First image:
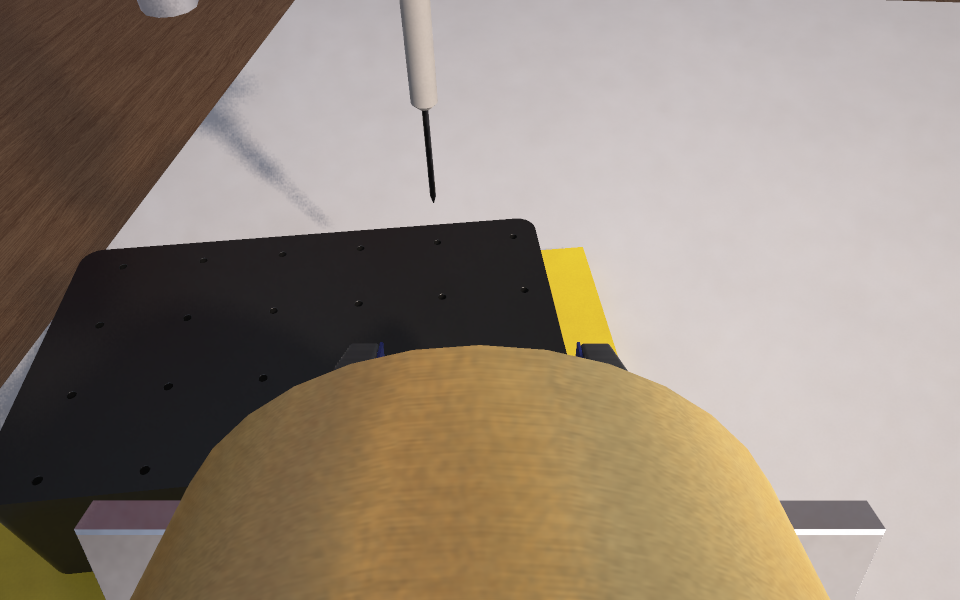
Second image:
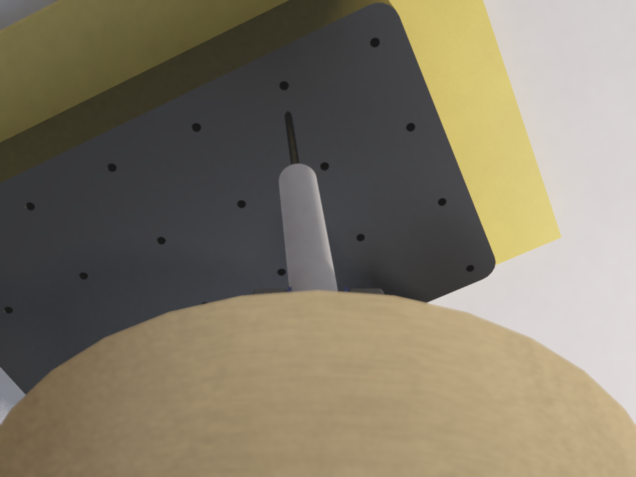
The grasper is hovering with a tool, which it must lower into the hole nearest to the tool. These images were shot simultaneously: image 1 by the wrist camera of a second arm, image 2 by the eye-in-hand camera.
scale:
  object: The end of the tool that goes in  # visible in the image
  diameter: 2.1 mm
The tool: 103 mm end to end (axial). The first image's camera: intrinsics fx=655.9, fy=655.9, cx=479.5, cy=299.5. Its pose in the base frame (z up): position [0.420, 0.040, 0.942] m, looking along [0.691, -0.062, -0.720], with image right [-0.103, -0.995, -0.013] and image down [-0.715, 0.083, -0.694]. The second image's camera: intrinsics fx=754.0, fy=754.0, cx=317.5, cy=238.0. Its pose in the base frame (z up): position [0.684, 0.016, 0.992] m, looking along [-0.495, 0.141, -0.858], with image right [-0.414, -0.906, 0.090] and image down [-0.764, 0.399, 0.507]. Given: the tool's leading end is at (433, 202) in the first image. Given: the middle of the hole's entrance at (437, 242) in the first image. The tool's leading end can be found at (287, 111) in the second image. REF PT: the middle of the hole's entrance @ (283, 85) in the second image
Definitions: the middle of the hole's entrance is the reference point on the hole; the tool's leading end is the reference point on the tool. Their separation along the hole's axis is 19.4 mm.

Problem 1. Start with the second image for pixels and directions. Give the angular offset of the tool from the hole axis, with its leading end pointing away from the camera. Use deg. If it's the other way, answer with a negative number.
-1
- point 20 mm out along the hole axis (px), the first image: (434, 200)
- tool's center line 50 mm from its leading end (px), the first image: (421, 75)
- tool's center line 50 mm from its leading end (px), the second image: (300, 199)
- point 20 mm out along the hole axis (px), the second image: (287, 110)
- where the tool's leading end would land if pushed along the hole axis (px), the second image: (284, 87)
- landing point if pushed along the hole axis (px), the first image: (436, 243)

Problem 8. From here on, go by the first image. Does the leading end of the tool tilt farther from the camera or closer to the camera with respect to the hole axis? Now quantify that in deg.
farther, 1 degree
